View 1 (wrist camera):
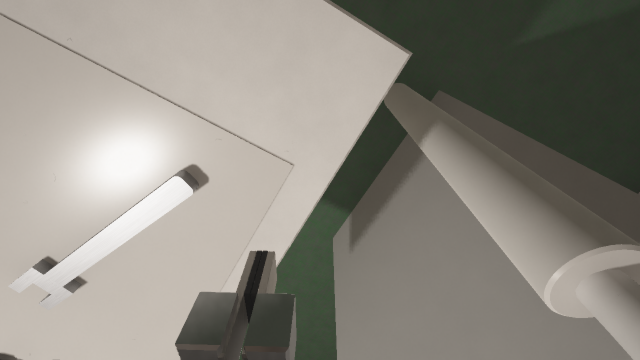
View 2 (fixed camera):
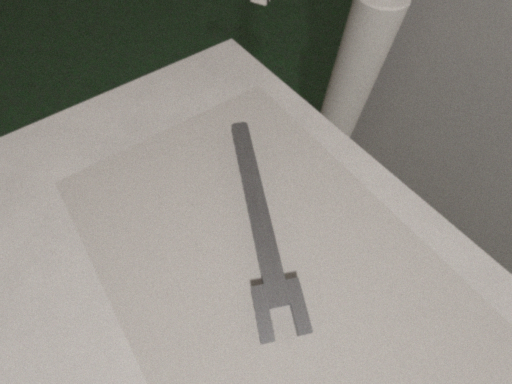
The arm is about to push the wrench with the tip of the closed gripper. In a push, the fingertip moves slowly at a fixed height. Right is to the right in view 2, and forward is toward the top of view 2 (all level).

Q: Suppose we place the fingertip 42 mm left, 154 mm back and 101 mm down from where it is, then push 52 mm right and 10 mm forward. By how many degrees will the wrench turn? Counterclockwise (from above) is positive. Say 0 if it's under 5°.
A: -18
